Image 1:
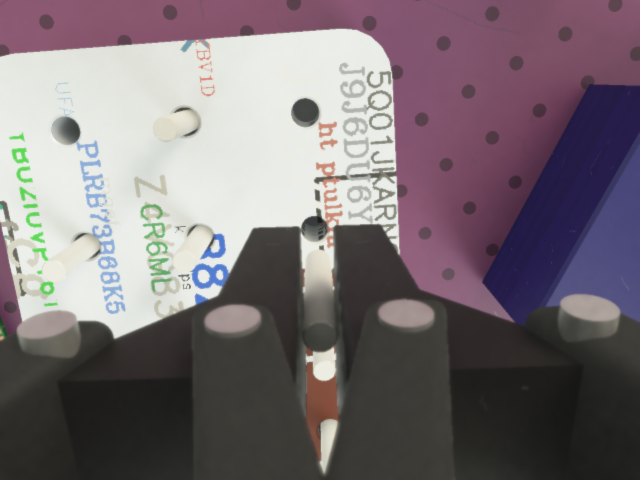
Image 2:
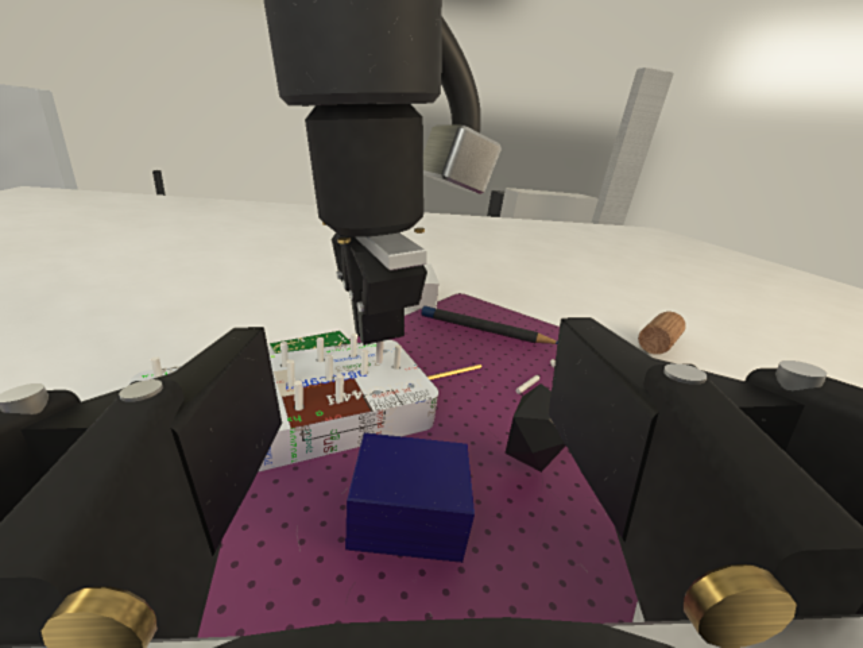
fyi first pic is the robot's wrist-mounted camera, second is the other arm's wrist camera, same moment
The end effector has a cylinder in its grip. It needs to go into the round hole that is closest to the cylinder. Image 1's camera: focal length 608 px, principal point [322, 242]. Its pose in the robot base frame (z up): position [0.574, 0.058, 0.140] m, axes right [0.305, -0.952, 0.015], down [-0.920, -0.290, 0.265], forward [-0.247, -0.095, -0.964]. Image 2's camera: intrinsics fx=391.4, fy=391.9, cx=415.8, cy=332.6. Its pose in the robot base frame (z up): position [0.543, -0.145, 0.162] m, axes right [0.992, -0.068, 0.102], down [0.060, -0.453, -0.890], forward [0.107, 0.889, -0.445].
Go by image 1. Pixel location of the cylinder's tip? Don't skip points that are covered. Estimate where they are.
[317, 261]

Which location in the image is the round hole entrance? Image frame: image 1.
[314, 229]

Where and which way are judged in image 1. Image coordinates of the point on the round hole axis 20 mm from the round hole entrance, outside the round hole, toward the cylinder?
[314, 259]

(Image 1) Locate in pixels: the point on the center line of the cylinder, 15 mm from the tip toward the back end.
[318, 293]

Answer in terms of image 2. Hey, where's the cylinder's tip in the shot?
[378, 362]

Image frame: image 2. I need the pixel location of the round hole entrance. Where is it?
[376, 391]

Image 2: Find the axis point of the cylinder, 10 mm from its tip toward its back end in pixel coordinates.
[379, 346]

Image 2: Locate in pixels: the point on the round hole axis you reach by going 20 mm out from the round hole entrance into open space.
[378, 363]

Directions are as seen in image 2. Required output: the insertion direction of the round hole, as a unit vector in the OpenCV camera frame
[-0.10, 0.89, 0.45]

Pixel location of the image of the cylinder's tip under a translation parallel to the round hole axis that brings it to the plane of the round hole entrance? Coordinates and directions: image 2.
[376, 392]

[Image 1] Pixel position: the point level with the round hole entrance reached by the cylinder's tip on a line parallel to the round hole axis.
[317, 229]

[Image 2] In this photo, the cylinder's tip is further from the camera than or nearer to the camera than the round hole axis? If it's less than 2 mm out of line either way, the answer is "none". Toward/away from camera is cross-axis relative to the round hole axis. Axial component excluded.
none

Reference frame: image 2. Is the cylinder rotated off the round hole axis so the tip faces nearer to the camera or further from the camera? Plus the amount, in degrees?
0 deg
